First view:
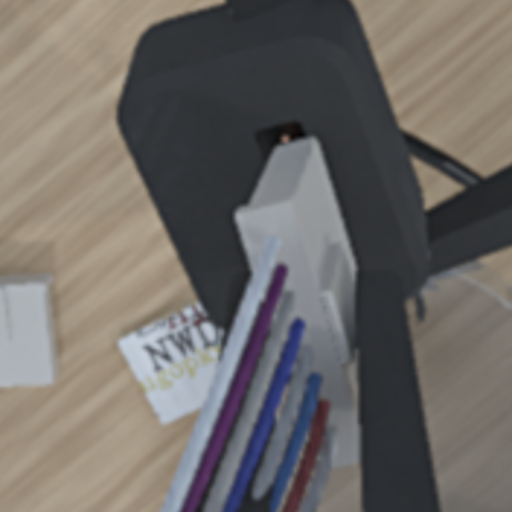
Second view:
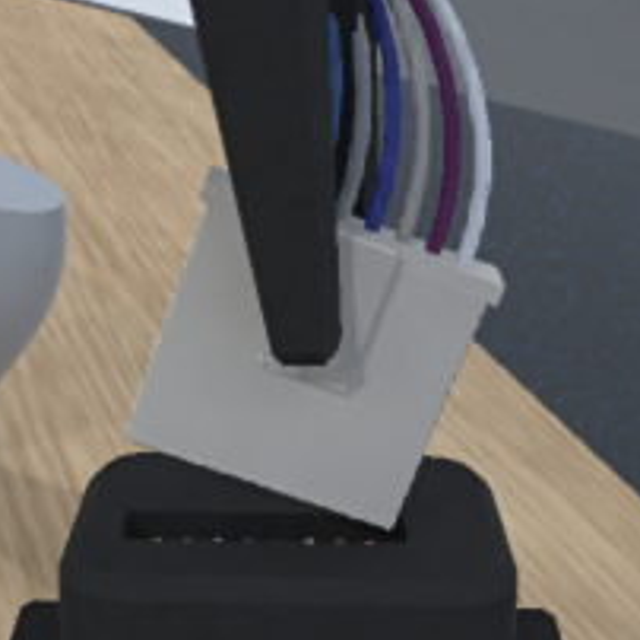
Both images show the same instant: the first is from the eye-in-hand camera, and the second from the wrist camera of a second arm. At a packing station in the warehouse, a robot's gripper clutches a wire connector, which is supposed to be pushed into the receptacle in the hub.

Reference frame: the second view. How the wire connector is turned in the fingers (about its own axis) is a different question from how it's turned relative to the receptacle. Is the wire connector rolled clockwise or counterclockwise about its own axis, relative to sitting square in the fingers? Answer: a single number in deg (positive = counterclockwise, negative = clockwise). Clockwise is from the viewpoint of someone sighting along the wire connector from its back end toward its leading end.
17
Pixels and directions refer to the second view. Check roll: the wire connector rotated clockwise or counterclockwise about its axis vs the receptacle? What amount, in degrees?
0°
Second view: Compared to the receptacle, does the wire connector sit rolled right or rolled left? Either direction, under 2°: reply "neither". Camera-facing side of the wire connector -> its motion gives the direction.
neither
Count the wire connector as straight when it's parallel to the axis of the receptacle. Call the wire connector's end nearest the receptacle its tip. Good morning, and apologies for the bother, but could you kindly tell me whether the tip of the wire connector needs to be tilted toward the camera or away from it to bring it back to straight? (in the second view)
Toward
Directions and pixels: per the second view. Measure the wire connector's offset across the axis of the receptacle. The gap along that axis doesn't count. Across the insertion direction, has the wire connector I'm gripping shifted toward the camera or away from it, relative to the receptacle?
It has shifted toward the camera.
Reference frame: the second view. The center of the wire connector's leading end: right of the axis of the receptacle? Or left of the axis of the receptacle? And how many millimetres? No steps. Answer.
Left, 0.6 mm
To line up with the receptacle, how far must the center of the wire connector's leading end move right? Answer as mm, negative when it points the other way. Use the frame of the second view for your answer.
0.6
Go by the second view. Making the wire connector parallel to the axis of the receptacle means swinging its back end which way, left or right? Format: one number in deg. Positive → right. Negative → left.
-19
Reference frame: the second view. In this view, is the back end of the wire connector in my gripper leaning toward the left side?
No
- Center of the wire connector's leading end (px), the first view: [326, 244]
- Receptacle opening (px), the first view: [311, 211]
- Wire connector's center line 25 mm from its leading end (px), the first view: [304, 332]
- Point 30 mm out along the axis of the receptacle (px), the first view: [302, 391]
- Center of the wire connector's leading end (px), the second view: [258, 474]
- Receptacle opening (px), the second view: [263, 526]
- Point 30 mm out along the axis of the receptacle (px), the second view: [267, 228]
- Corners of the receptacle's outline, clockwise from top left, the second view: [126, 510], [402, 514], [407, 543], [118, 538]
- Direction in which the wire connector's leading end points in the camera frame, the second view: [-0.34, 0.91, 0.25]
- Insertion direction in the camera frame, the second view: [-0.01, 0.97, 0.23]
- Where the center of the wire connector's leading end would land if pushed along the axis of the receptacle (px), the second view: [258, 536]
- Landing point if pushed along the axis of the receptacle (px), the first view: [327, 211]
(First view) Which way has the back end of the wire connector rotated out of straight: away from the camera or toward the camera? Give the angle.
Toward the camera, 19°
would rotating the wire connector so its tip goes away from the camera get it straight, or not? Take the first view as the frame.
no
